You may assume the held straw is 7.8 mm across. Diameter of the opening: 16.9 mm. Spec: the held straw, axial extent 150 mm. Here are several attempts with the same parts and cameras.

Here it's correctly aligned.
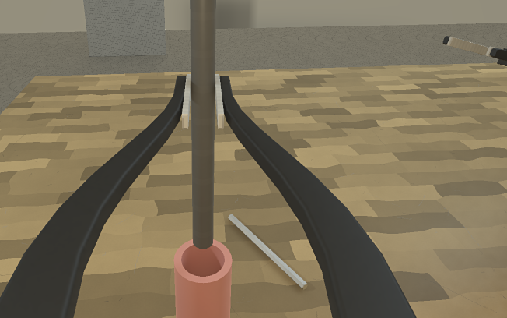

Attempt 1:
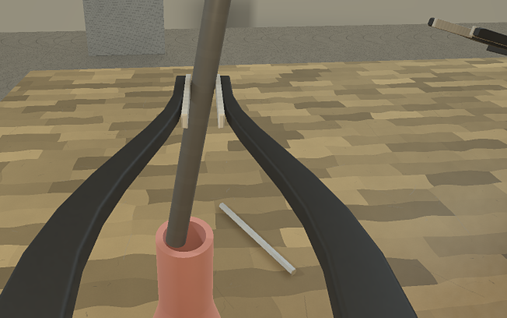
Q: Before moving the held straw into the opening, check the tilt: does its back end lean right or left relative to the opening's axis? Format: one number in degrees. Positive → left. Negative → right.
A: -9
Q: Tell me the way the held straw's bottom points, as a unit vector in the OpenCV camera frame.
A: [-0.16, 0.92, 0.35]
